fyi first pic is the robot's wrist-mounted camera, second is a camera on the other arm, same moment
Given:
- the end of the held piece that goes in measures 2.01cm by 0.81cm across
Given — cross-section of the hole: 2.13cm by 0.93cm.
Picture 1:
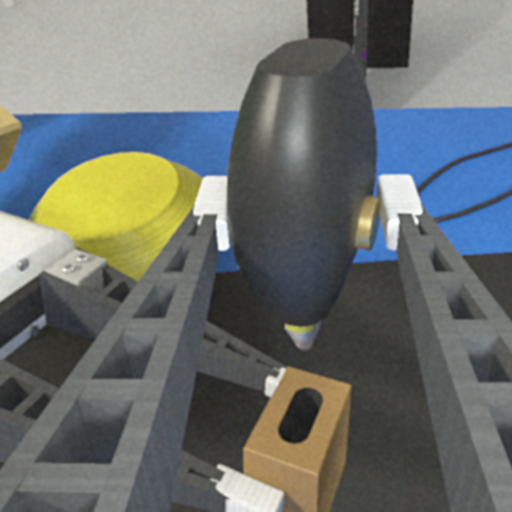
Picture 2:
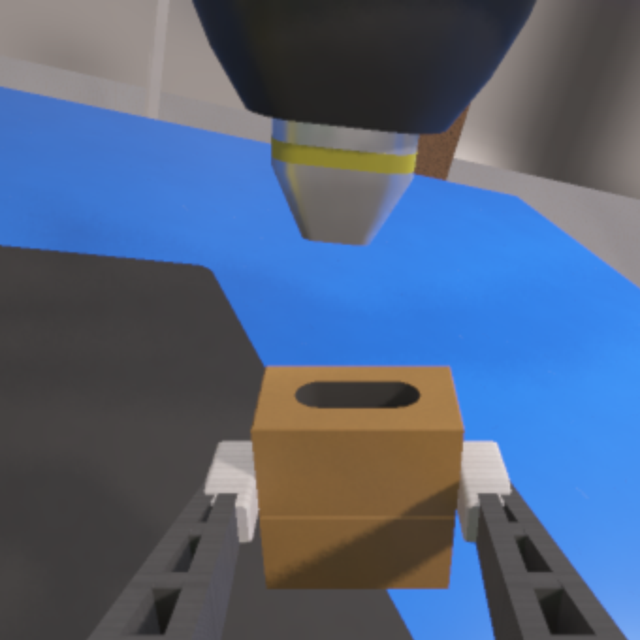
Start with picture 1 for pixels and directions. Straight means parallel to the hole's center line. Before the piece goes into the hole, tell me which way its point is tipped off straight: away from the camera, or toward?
Away
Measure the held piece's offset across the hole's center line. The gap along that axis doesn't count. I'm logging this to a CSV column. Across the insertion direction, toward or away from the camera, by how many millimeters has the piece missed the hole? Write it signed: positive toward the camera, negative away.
-3.0
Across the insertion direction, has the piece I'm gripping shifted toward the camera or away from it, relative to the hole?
It has shifted away from the camera.
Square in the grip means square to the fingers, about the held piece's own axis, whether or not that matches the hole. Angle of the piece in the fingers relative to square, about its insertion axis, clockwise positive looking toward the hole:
+18.7°
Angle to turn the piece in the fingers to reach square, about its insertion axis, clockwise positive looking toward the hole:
-18.7°
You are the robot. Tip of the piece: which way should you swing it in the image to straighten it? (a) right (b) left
b
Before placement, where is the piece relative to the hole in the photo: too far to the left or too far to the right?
It's too far to the right.
